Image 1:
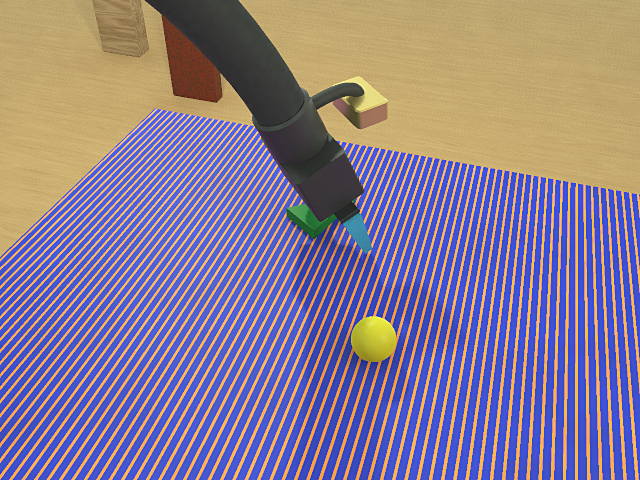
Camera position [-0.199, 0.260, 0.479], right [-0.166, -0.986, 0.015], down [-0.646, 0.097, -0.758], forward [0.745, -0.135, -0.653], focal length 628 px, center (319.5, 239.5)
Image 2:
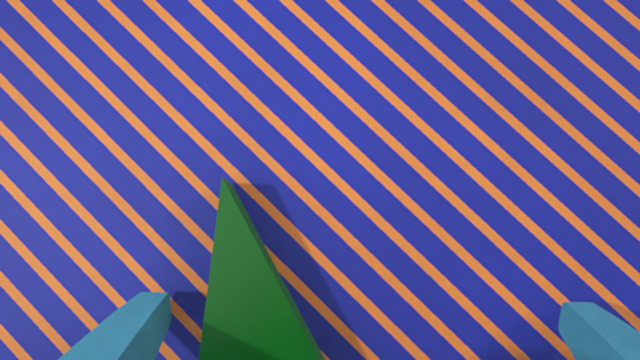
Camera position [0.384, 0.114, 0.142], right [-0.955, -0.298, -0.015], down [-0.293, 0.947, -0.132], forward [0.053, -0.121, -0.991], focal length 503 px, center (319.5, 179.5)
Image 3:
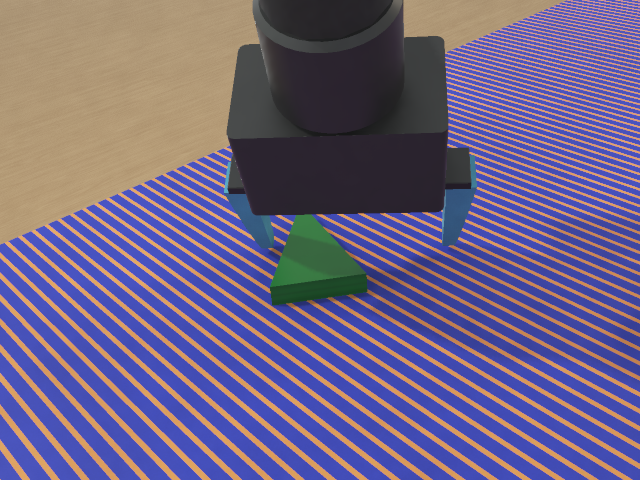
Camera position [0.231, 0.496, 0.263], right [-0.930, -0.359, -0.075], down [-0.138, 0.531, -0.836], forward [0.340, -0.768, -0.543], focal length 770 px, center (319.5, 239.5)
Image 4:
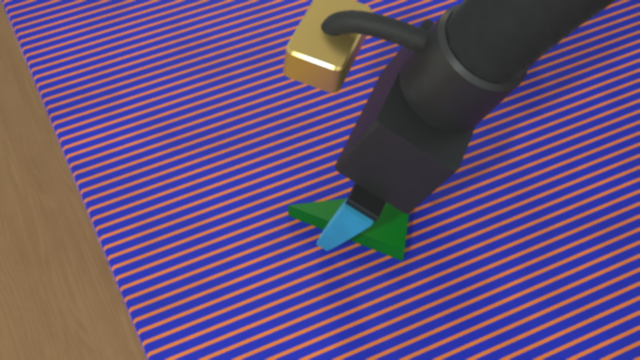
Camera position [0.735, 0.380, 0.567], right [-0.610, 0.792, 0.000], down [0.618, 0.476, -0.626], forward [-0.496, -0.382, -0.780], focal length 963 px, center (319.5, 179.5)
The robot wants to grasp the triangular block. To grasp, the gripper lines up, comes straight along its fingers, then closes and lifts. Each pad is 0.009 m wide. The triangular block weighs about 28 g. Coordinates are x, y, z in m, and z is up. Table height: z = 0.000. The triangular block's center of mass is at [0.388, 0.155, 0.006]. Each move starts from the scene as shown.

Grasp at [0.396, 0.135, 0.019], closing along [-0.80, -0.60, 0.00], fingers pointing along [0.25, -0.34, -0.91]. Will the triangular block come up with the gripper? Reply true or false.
false

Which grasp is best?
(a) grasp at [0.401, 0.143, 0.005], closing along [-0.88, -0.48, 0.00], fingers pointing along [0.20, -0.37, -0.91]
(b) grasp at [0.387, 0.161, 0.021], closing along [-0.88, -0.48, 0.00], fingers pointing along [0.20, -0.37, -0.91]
(a)

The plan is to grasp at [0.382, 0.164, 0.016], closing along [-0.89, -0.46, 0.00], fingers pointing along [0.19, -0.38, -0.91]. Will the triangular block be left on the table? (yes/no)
yes
